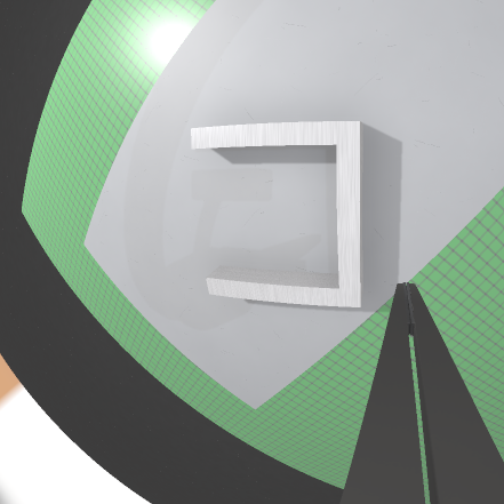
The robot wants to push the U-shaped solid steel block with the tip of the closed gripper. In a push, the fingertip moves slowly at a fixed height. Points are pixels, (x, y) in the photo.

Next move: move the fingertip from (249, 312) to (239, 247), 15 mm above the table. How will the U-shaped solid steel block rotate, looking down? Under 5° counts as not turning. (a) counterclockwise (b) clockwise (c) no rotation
b
